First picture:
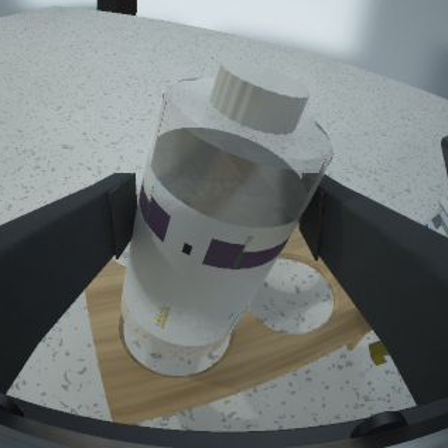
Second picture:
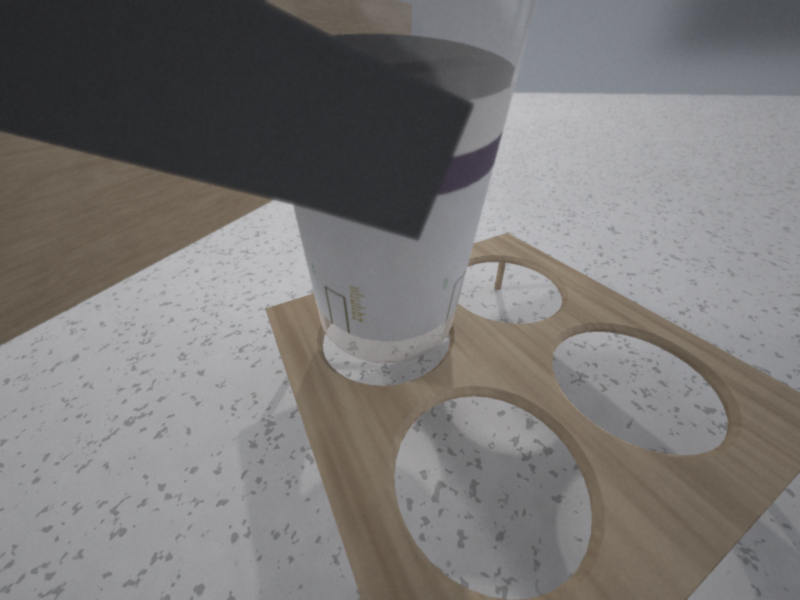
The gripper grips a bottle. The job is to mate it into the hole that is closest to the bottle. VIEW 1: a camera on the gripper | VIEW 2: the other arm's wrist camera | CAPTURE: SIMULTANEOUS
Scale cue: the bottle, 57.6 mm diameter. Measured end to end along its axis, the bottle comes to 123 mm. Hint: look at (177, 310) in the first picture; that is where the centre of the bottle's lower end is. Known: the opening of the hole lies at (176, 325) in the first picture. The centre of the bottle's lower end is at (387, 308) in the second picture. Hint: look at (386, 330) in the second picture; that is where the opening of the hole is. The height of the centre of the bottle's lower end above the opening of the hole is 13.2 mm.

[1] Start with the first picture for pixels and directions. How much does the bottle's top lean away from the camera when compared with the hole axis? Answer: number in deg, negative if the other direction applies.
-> 2
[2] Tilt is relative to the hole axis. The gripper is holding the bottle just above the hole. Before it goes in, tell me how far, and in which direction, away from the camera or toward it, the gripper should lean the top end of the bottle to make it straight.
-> 2 degrees, toward the camera
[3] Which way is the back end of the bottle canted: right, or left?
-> It's canted right.
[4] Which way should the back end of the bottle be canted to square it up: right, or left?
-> It should be canted left.
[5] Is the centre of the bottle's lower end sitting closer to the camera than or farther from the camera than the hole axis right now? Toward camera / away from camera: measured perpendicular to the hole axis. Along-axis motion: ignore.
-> Farther
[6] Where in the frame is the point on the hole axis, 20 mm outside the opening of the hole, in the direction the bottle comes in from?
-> (176, 306)
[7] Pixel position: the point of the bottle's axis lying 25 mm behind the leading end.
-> (188, 282)
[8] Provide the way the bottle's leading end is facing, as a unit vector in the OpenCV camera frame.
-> [-0.31, 0.83, 0.46]
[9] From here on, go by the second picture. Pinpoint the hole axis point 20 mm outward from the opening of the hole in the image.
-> (383, 295)
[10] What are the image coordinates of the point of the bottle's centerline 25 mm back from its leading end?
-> (388, 265)
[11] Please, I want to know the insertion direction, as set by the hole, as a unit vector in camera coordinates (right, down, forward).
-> [0.03, 0.79, 0.62]
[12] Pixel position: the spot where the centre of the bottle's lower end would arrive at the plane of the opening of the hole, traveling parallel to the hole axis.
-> (388, 330)
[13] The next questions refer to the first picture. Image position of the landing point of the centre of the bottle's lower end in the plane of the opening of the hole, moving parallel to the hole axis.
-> (177, 322)
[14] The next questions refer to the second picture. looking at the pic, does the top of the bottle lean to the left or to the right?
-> right
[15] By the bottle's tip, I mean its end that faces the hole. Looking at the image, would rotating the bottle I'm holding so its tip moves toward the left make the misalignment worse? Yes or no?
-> Yes
